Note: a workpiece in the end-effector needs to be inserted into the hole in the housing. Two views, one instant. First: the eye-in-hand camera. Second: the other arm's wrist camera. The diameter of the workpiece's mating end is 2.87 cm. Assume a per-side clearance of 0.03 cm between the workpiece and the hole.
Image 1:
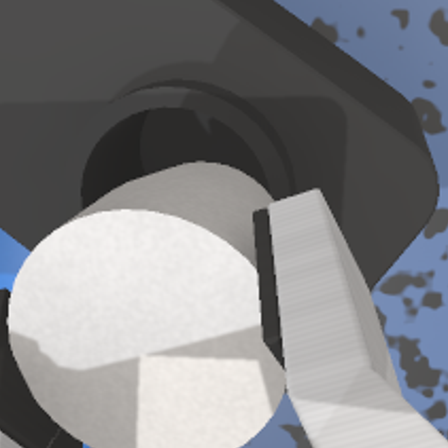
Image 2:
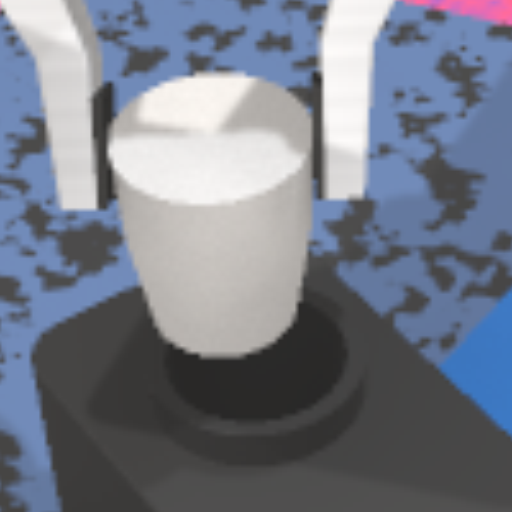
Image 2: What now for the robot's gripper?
Move the workpiece 4.2 mm to the right and 5.5 mm toward the viewer. Then push it straight in.
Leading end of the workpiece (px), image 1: (205, 240)
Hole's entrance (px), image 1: (173, 203)
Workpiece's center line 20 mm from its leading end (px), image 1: (173, 296)
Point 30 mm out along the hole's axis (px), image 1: (113, 279)
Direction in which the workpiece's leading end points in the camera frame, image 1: [0.18, -0.19, 0.97]
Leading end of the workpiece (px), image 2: (225, 305)
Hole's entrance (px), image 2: (255, 355)
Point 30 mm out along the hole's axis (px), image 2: (244, 211)
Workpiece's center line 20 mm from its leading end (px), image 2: (216, 209)
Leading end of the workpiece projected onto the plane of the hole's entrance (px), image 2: (227, 334)
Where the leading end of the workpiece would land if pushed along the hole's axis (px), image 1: (213, 226)
